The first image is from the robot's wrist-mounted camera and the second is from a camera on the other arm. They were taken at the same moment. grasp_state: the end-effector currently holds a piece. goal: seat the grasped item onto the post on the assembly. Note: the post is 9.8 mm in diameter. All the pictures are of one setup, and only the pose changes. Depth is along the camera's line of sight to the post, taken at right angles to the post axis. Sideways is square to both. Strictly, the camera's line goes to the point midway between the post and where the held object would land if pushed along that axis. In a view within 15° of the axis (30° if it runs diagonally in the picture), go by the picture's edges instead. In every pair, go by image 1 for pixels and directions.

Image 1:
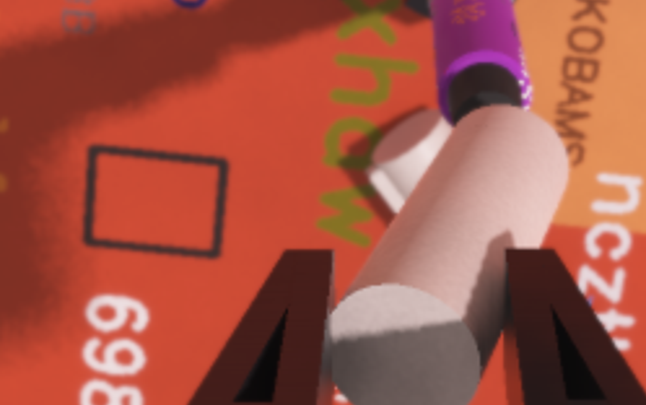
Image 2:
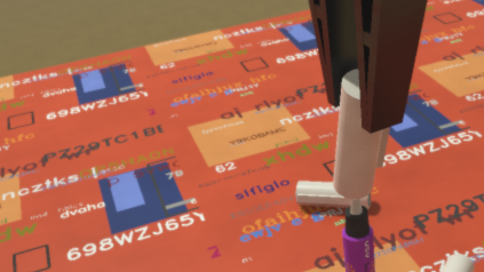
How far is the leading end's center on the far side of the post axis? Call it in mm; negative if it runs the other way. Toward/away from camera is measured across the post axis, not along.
+0.5
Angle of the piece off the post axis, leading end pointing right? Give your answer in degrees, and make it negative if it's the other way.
+16
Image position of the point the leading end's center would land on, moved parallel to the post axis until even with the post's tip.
x=503, y=146
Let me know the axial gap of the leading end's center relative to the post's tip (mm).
5.0 mm

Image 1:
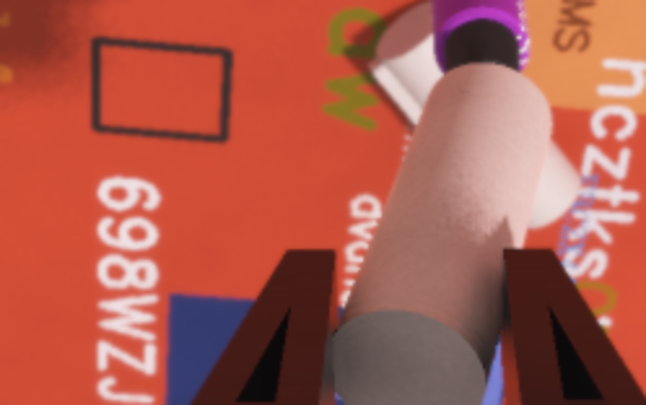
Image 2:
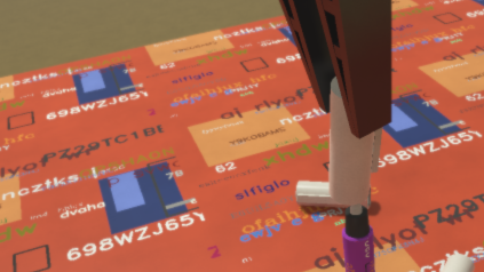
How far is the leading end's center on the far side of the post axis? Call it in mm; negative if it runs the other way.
-2.5
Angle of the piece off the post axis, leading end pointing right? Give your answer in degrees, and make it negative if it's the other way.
+12
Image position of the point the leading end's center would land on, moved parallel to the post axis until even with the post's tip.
x=487, y=99
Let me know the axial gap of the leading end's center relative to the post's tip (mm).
3.9 mm

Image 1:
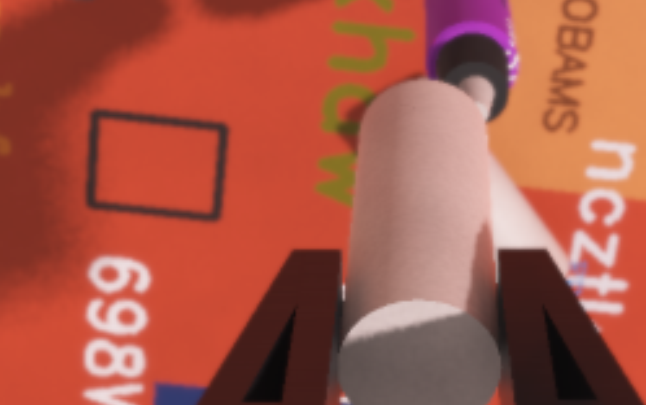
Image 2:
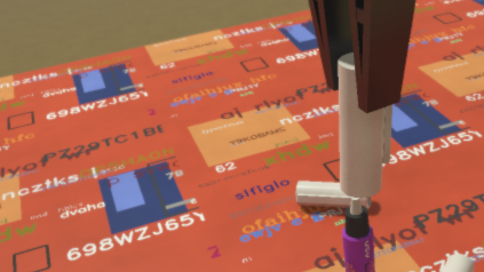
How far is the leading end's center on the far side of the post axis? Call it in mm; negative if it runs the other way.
-1.4
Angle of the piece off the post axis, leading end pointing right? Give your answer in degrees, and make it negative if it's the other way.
+1
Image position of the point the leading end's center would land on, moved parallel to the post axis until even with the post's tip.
x=423, y=105
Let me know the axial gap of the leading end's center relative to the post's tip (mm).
8.8 mm

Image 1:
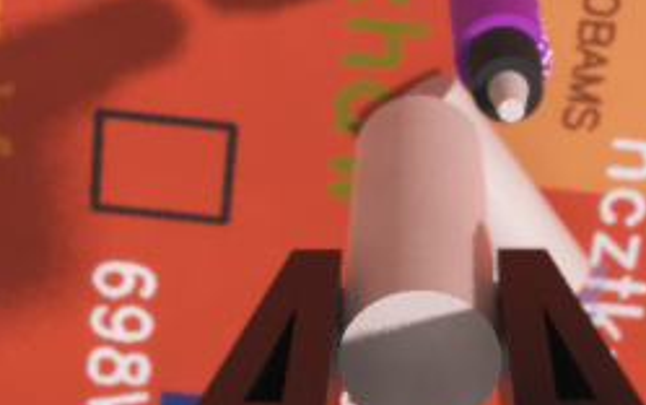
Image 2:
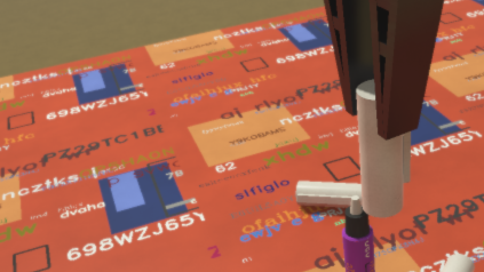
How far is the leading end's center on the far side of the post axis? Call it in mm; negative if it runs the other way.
+4.2
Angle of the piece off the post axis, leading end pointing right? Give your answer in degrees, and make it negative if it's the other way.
+1
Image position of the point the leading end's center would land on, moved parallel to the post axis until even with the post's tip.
x=419, y=151
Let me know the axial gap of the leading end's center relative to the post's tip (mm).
0.2 mm

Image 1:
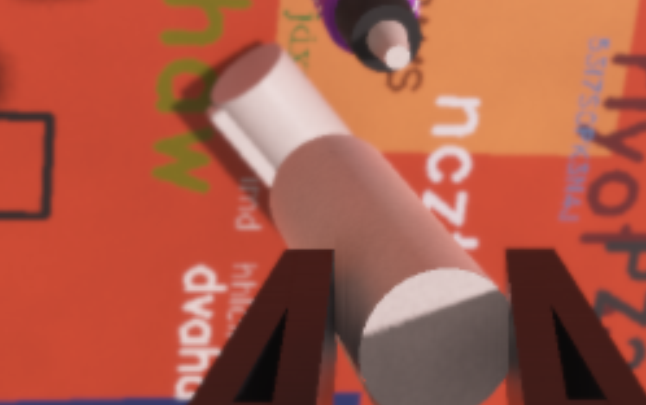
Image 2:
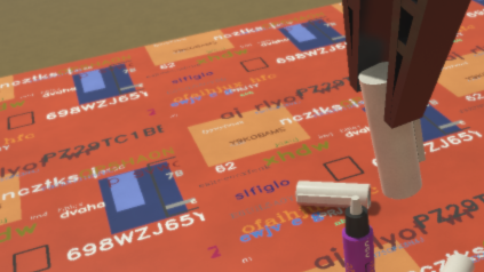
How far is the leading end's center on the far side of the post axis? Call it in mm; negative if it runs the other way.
+11.1
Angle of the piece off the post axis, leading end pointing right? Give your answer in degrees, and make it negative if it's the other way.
-6
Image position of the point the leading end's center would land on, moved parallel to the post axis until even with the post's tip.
x=327, y=182
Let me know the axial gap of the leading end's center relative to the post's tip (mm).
3.1 mm

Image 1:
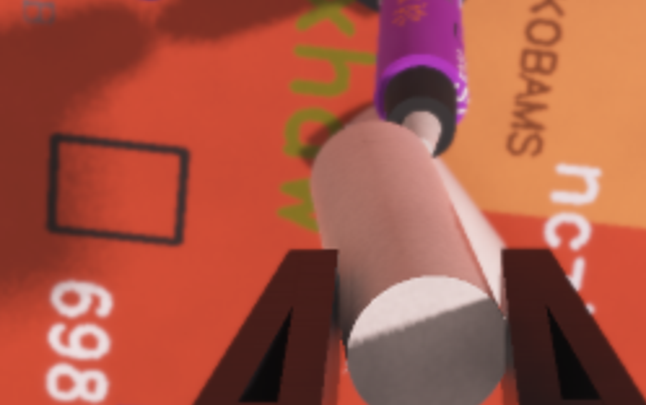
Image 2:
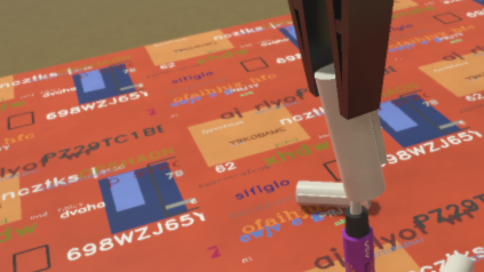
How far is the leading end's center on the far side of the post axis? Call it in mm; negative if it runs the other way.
+1.5
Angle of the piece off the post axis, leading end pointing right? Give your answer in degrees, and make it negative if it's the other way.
-8
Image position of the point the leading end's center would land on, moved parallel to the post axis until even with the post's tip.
x=374, y=160
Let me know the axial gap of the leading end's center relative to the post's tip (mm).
5.5 mm
